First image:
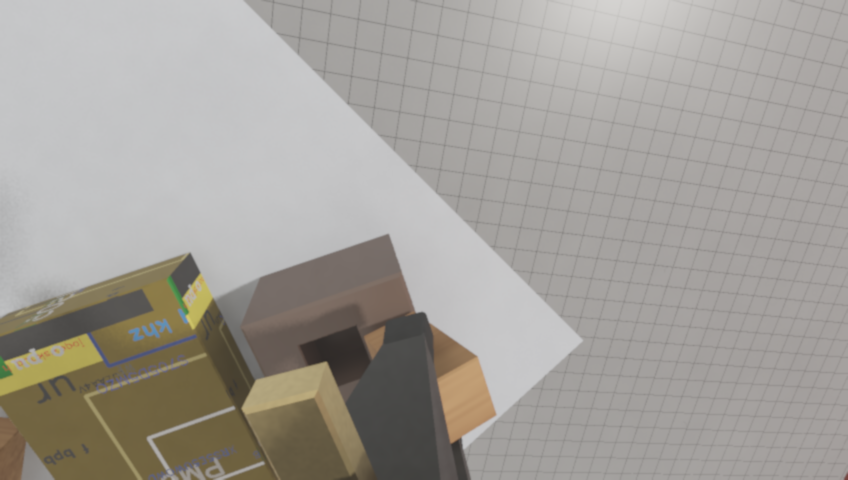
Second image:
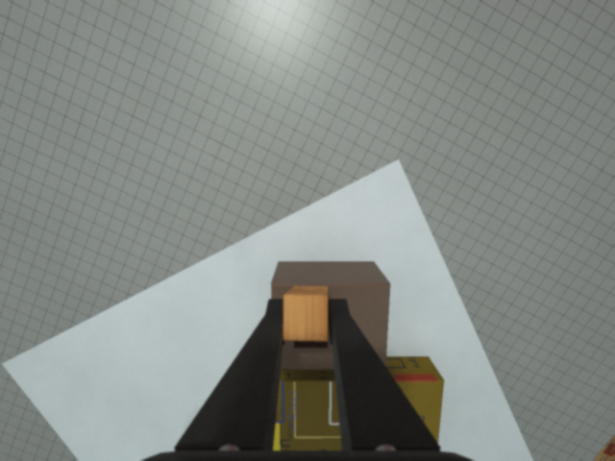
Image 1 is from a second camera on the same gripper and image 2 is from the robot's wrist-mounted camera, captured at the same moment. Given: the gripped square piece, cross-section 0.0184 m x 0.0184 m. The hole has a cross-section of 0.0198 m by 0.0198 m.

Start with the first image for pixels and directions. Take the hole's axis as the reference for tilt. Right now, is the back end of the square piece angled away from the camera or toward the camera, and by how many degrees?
Toward the camera, 8 degrees
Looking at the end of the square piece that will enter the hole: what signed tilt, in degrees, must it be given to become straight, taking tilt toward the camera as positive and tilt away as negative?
8°
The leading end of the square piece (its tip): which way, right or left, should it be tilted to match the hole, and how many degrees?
Right, 15°
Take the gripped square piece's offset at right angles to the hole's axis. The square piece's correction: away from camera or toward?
Away from the camera.
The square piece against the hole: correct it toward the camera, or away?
away
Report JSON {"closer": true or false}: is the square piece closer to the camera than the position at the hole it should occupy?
{"closer": true}
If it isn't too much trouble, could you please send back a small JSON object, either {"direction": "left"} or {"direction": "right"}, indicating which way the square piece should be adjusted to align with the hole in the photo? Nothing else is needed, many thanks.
{"direction": "left"}
